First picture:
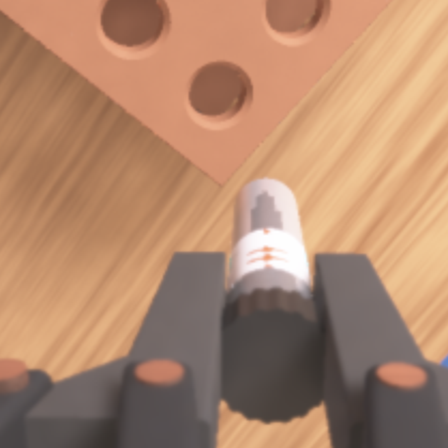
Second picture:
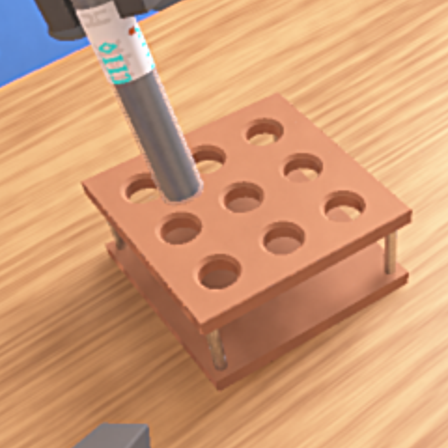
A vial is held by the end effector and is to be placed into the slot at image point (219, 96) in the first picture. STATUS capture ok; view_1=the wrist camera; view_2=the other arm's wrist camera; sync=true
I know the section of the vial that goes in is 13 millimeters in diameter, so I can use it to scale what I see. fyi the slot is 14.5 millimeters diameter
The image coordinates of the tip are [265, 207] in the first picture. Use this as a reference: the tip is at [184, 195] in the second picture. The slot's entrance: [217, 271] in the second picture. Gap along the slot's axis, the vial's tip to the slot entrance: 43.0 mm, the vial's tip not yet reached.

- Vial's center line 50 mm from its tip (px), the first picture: [269, 296]
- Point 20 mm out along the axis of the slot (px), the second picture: [207, 228]
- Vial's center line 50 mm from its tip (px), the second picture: [108, 20]
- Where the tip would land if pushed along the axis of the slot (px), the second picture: [209, 293]
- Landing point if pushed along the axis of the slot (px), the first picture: [219, 136]
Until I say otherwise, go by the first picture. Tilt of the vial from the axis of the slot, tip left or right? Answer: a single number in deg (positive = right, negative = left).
+14.7
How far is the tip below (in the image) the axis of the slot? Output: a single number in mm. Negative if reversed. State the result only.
+11
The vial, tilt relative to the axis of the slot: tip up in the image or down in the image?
Down
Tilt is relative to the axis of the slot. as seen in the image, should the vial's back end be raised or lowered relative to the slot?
it should be lowered.
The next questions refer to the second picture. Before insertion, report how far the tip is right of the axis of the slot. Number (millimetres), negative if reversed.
-5
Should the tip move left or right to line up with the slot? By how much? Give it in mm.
Right, 5 mm
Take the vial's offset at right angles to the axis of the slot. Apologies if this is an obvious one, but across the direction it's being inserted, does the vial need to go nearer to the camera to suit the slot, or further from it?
further
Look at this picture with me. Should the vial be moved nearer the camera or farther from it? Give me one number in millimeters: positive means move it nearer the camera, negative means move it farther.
-9 mm
